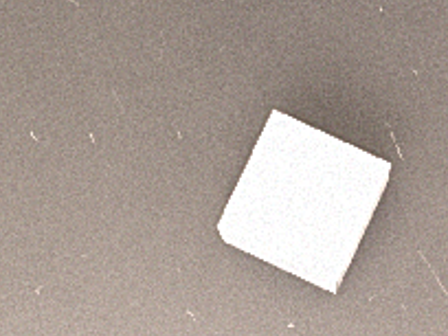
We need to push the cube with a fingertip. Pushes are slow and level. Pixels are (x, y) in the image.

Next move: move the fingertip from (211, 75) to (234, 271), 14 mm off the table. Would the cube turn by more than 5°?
Yes.

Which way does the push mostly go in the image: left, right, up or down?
down
